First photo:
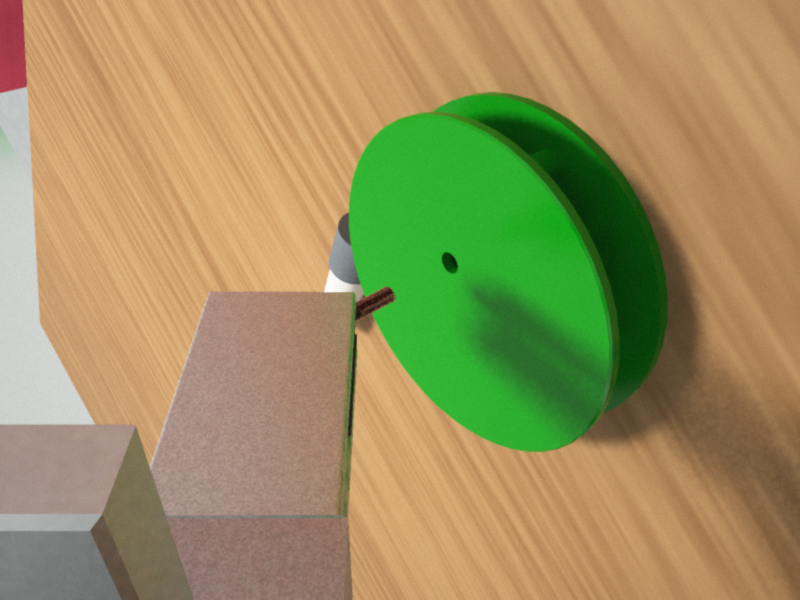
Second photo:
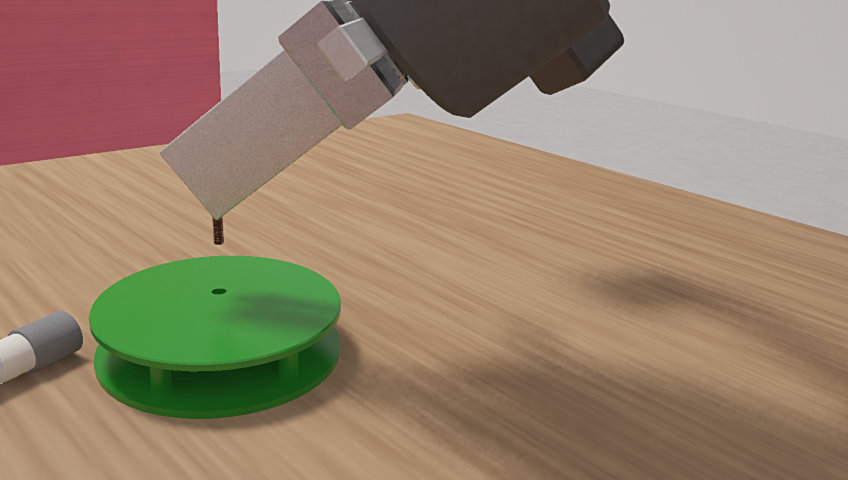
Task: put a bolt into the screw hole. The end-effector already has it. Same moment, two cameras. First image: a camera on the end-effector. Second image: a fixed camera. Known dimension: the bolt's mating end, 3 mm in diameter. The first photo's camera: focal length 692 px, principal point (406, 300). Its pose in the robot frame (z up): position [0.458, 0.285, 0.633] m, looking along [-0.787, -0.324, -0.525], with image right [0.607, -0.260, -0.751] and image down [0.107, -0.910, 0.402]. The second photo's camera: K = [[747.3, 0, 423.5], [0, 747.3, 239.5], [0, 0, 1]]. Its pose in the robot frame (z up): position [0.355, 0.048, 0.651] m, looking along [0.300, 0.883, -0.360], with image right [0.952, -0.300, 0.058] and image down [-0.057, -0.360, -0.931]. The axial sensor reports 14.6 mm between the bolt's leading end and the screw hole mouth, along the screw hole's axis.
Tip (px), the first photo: (390, 293)
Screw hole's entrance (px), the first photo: (449, 263)
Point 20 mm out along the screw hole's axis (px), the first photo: (364, 307)
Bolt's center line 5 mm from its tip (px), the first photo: (367, 305)
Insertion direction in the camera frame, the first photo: [0.75, -0.40, 0.52]
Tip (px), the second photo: (218, 243)
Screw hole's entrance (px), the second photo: (219, 291)
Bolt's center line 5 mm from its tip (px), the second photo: (217, 226)
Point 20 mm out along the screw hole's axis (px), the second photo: (216, 225)
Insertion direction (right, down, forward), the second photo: [-0.06, 0.93, 0.36]
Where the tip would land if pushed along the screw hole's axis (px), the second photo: (220, 290)
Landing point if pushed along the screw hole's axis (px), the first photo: (451, 262)
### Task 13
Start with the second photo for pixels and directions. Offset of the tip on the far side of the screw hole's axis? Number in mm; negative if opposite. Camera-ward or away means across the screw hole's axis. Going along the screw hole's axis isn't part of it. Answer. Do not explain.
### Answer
0
